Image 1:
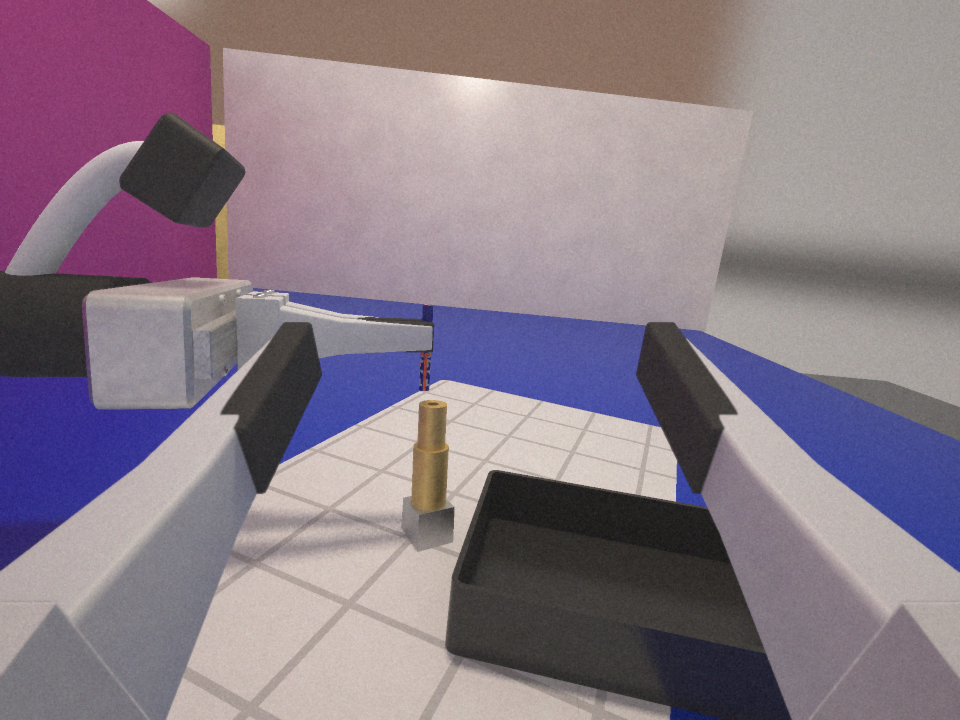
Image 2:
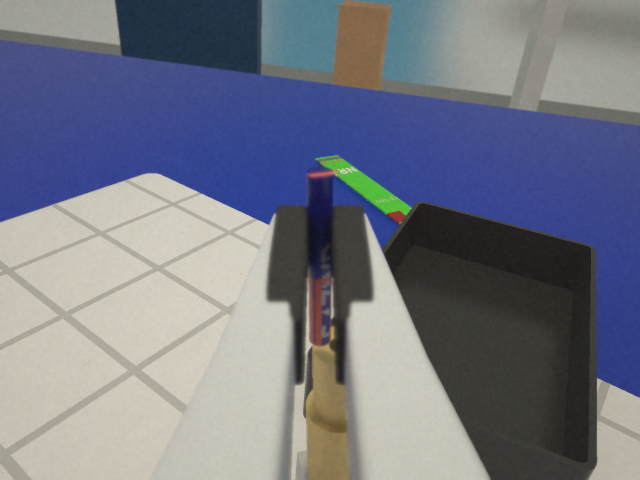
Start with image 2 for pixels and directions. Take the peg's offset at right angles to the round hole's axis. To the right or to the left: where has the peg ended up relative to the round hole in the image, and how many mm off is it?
To the left, 5.1 mm
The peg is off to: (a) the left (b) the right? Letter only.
a
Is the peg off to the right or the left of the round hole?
It's off to the left.
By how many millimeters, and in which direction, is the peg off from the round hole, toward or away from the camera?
4.2 mm toward the camera
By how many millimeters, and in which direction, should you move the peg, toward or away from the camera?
4.2 mm away from the camera
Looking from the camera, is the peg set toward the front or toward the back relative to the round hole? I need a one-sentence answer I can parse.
It is set toward the front.
